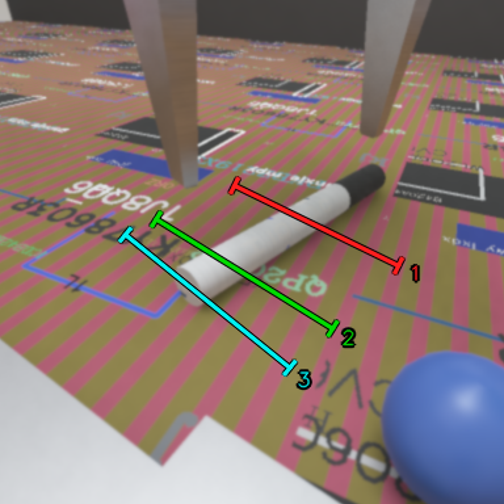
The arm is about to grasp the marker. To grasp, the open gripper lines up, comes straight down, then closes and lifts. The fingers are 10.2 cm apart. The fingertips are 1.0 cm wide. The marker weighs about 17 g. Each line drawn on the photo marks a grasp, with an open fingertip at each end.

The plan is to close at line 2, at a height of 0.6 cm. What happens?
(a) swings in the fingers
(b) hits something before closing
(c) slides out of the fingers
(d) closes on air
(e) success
e
